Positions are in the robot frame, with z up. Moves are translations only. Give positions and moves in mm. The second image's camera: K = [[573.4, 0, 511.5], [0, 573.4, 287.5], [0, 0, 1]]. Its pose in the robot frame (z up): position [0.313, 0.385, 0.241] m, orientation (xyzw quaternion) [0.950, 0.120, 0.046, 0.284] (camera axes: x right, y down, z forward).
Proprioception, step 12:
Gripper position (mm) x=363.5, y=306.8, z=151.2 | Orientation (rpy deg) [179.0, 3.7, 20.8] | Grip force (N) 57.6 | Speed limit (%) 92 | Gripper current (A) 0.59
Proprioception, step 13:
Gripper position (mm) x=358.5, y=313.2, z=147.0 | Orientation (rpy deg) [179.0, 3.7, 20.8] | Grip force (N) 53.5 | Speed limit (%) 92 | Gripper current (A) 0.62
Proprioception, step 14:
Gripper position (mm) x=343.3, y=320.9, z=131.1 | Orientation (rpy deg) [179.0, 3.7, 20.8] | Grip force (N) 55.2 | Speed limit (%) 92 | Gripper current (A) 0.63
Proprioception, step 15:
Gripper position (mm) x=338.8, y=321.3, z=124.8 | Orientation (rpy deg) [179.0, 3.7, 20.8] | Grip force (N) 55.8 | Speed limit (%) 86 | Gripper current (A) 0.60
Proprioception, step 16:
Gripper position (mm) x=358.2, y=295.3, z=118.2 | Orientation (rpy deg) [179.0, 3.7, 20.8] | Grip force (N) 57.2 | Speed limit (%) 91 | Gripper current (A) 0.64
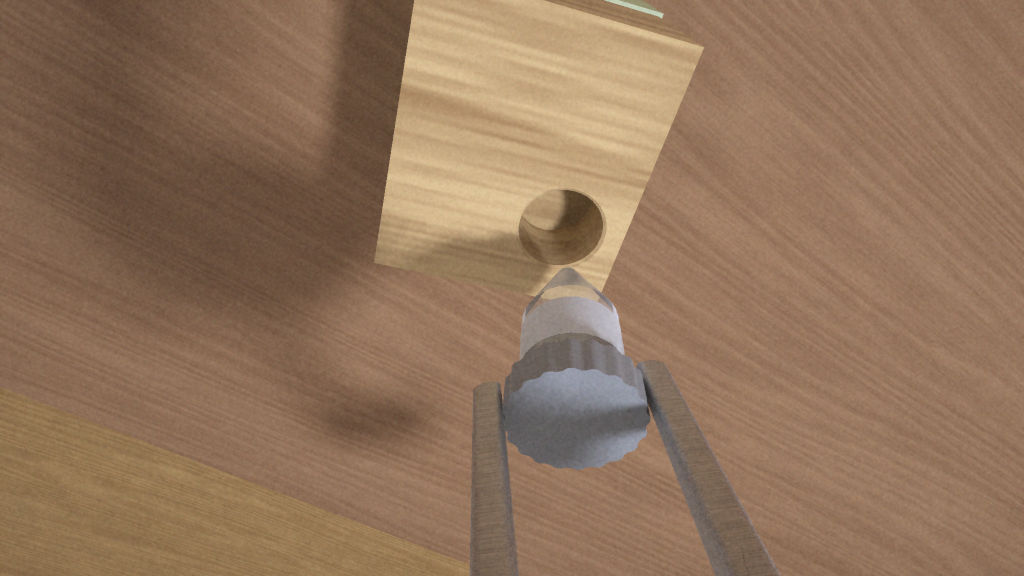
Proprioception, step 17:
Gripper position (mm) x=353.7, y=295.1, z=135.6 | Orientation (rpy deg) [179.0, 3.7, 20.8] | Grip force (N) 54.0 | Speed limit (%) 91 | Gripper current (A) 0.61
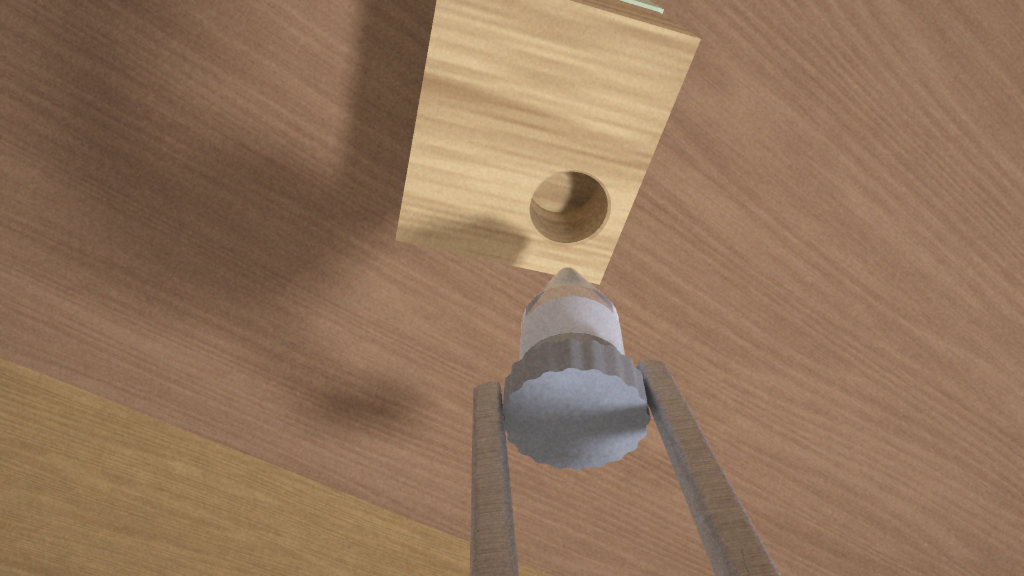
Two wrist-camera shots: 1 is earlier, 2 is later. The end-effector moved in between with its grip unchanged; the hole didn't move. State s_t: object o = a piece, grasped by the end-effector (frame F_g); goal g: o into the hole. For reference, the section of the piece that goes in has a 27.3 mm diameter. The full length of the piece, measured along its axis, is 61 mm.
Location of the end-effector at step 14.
x=343.3, y=320.9, z=131.1

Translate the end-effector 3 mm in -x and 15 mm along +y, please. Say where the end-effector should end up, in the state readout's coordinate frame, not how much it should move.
x=350.7, y=310.1, z=135.6
